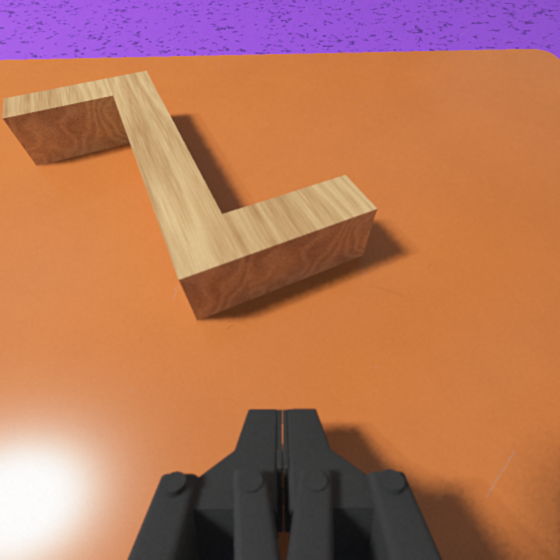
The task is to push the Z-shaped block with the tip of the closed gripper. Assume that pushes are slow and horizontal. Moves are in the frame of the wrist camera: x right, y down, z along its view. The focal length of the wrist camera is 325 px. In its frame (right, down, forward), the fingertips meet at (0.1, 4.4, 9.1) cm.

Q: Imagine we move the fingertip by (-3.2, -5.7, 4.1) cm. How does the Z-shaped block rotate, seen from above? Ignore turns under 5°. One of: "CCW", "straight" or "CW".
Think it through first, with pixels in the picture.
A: The push goes from (282, 438) to (202, 248).
In the picture, it goes mostly up.
The center of mass is at (166, 169).
The push's line passes through the center of mass.
Pushing up, through the center of mass, slides it with almost no turn.
Answer: straight

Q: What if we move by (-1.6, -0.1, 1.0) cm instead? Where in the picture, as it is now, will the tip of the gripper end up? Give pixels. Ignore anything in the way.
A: (229, 419)
